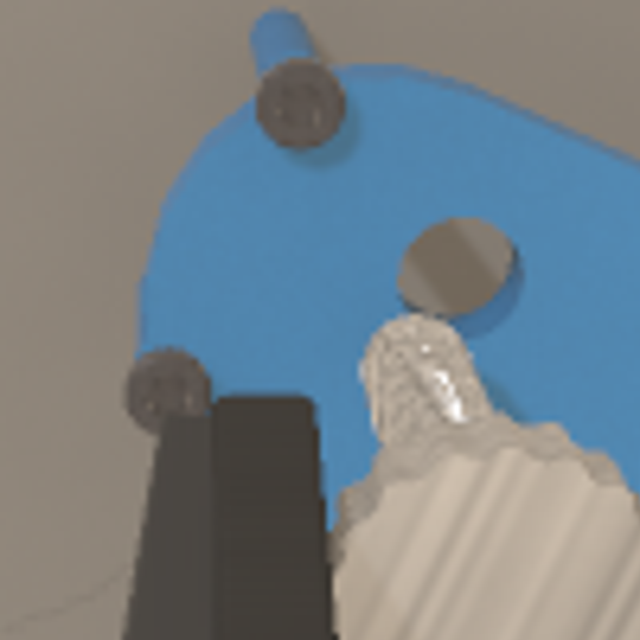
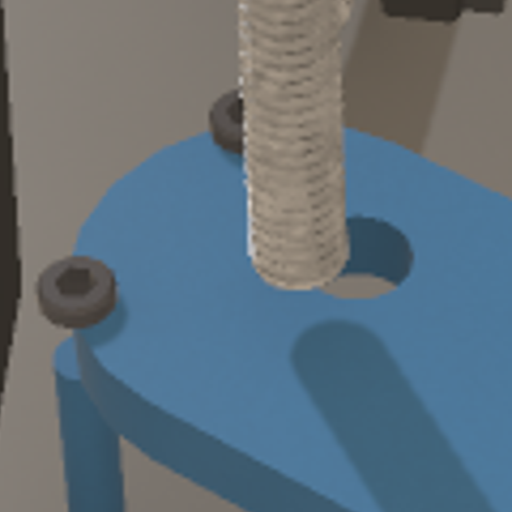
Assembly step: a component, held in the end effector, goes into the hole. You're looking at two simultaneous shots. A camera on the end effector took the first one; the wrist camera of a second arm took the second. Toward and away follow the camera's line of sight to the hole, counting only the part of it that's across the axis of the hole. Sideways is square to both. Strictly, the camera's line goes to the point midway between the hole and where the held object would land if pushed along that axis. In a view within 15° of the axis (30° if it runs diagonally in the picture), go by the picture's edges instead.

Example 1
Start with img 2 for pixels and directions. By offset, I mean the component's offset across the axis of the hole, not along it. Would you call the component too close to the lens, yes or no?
Yes
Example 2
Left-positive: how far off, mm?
5 mm
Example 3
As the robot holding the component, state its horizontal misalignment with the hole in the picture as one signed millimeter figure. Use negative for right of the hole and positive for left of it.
+5 mm
